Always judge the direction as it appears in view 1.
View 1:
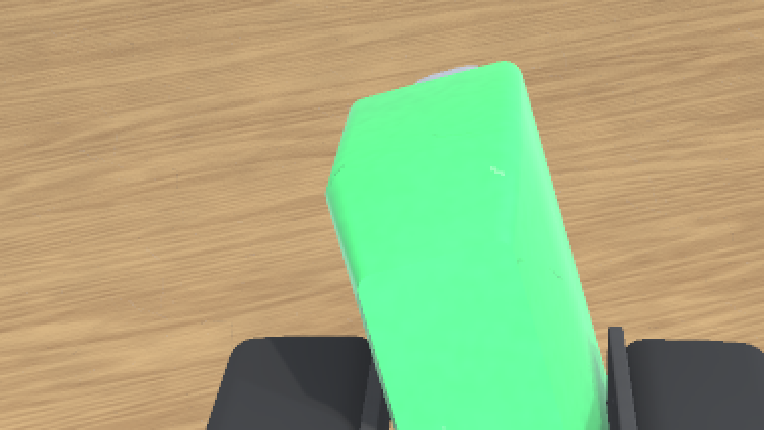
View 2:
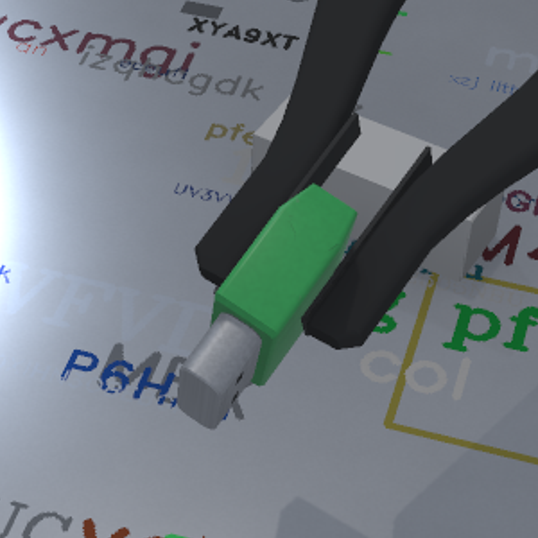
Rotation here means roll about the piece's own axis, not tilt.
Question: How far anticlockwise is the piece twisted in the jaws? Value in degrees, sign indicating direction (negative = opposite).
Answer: 16
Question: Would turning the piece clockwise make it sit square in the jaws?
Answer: yes
